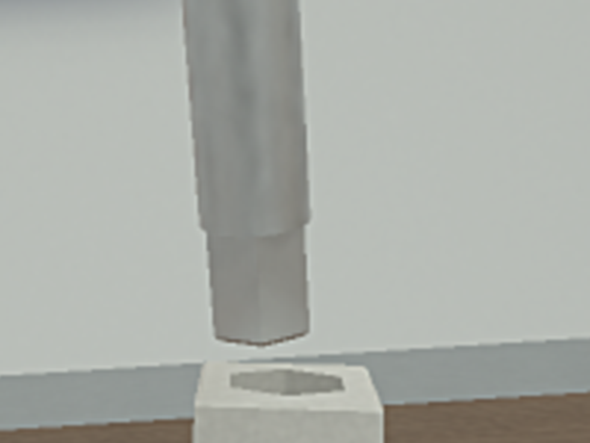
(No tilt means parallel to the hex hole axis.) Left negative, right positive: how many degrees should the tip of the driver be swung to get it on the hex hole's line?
-5°
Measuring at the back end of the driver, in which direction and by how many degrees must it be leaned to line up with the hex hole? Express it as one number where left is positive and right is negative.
-5°
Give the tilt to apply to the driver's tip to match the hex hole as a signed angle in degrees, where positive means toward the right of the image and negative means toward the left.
-5°
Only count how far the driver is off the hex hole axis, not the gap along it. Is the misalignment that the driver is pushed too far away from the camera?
Yes
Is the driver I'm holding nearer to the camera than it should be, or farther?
It's farther than it should be.
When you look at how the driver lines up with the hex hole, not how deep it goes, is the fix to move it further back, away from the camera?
No
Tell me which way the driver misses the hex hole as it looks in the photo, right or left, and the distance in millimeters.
Left, 2.2 millimeters
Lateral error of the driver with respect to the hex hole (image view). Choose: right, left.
Left
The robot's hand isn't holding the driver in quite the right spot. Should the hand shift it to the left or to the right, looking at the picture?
It should shift it to the right.
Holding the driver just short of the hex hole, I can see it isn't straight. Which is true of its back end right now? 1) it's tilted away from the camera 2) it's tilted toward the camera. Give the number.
2
